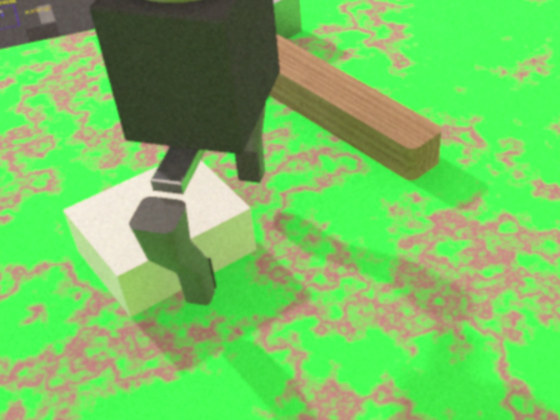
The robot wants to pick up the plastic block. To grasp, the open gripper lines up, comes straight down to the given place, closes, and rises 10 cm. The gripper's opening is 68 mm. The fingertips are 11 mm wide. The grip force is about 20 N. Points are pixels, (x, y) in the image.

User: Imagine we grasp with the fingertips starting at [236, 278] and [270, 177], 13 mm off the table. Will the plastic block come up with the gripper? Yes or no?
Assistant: No
